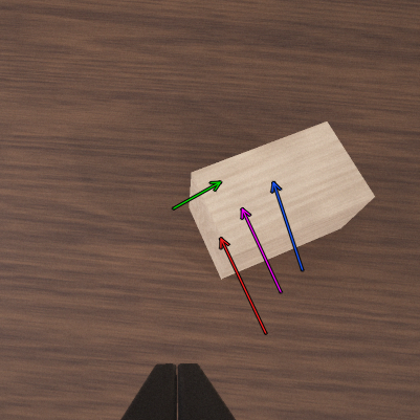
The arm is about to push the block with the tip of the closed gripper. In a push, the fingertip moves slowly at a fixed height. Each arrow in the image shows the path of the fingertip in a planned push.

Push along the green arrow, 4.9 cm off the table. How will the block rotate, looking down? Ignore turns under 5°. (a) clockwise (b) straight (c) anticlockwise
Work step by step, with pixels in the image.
The push goes from (173, 208) to (220, 182).
In the image, it goes mostly right.
The center of mass is at (272, 202). Projected to the push's height, it's at (277, 192).
The push's line passes above the center of mass.
Pushing right, above the center of mass, turns it clockwise.
Answer: a
